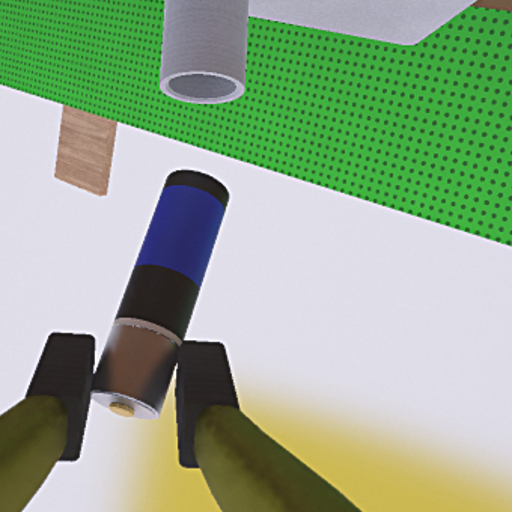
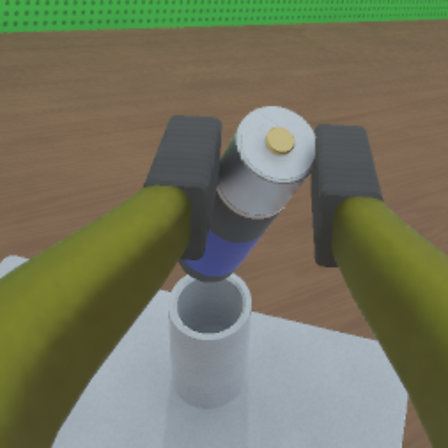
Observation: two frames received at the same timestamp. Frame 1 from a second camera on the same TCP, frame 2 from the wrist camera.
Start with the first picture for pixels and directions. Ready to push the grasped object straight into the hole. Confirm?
No. Swing the grasped object's tail end 14° right and 17° away from the camera, pivoting on its tip. Move the grasped object 3 mm away from the camera. Then guide it straight in.
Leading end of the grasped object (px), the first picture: (198, 187)
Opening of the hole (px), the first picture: (202, 88)
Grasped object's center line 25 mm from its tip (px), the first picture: (163, 289)
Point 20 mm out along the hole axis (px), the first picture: (197, 174)
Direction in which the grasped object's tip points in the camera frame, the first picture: [0.29, -0.86, 0.42]
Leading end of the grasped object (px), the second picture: (208, 249)
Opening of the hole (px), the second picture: (210, 302)
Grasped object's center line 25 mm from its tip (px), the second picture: (239, 202)
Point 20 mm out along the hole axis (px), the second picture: (210, 248)
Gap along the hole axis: 24 mm
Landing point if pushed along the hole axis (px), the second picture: (208, 315)
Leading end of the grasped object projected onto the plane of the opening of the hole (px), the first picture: (204, 83)
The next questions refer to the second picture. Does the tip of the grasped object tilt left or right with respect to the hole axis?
Left
